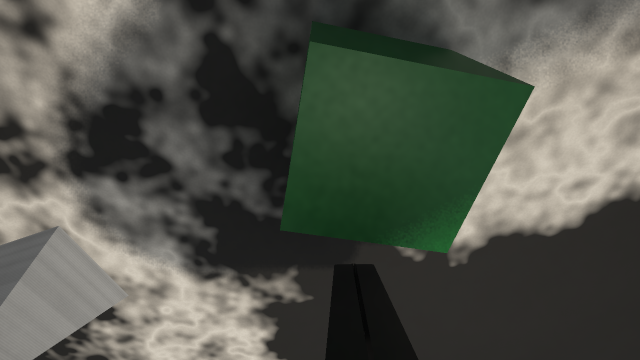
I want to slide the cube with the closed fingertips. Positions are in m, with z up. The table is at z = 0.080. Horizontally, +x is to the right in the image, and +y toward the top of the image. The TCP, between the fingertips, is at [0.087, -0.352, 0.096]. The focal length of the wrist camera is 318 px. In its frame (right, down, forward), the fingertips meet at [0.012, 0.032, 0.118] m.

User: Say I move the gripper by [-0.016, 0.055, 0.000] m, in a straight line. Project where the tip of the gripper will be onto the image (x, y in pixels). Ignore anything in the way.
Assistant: [307, 125]

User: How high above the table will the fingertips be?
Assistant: 0.016 m

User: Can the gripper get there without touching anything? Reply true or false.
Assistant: false

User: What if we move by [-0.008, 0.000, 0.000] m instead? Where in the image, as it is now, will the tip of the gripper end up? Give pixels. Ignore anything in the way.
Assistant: [332, 267]

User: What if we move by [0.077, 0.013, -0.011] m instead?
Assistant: [555, 218]

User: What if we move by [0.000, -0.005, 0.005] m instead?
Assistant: [354, 286]
